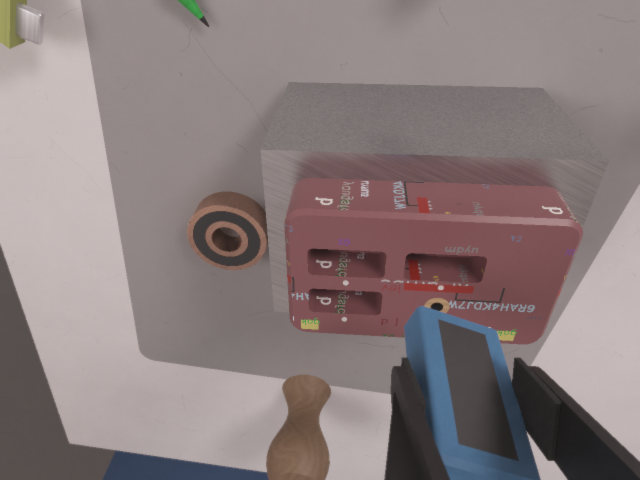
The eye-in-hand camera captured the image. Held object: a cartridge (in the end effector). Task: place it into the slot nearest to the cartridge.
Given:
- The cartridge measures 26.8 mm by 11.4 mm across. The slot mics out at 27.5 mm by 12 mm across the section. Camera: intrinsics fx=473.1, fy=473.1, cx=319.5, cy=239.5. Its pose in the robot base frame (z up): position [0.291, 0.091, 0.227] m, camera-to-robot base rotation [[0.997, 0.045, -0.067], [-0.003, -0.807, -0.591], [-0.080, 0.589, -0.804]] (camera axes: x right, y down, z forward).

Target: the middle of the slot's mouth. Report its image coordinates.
(444, 268)
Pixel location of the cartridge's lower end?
(449, 326)
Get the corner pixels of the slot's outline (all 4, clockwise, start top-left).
(406, 252), (488, 256), (481, 283), (402, 279)
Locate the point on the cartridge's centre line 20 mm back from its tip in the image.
(459, 380)
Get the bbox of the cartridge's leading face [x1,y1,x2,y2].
[408, 305, 491, 346]
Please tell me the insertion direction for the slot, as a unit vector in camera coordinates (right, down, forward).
[0.08, -0.59, 0.80]
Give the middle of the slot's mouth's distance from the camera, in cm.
17.0 cm
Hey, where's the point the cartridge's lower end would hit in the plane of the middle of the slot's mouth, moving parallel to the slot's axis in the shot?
(439, 273)
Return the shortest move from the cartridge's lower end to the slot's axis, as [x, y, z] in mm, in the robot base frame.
[1.3, 2.5, 0.0]
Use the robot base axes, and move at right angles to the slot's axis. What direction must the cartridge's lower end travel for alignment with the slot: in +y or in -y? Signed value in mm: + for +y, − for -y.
2.5
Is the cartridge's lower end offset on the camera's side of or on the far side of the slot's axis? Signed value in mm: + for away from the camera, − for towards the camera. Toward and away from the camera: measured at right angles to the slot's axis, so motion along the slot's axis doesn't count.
2.1
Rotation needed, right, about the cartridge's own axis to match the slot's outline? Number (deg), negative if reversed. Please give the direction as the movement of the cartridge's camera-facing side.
-20
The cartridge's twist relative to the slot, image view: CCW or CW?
CW
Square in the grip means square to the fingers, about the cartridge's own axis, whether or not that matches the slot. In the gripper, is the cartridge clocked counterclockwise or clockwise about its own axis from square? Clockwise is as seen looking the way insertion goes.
clockwise
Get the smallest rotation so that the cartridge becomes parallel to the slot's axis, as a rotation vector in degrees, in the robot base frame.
[0, 0, 0]
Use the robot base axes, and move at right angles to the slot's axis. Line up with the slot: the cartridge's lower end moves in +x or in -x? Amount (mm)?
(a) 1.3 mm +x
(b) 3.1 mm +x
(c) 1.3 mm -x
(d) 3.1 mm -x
a
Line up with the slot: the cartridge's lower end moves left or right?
right
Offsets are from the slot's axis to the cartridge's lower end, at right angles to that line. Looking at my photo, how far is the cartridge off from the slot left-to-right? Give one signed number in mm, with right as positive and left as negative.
-1.9 mm
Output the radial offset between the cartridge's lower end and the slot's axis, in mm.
2.8
